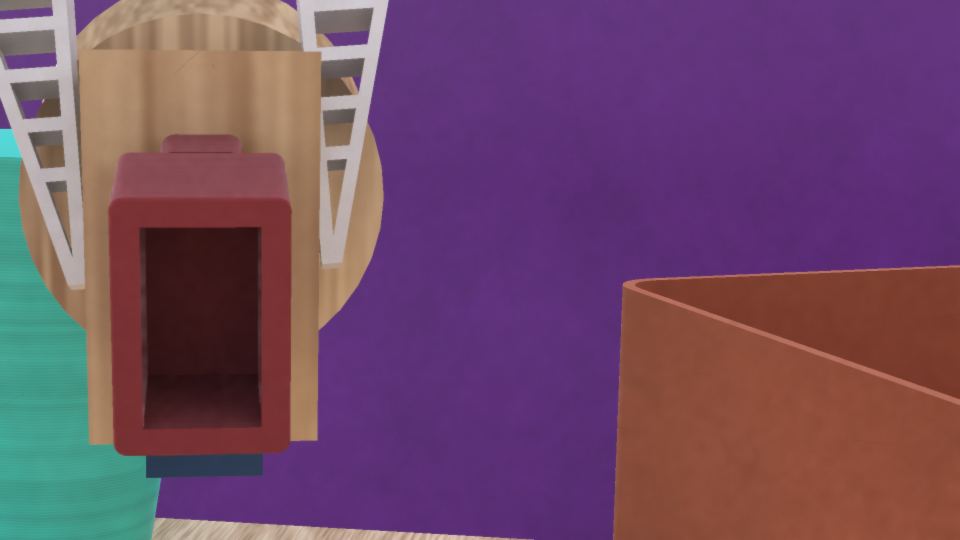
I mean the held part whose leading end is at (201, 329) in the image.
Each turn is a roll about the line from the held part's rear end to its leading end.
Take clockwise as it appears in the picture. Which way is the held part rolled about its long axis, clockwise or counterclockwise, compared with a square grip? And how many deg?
clockwise, 5°
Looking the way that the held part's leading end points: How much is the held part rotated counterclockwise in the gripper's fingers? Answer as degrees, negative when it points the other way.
+5
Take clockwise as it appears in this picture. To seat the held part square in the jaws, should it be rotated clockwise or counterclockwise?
counterclockwise
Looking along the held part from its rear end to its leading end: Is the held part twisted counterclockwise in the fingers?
yes
